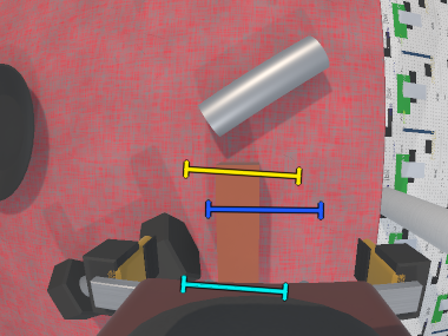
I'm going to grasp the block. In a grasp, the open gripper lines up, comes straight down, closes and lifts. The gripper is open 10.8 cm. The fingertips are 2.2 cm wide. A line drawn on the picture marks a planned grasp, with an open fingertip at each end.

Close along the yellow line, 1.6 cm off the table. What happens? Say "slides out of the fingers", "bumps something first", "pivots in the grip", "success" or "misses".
success
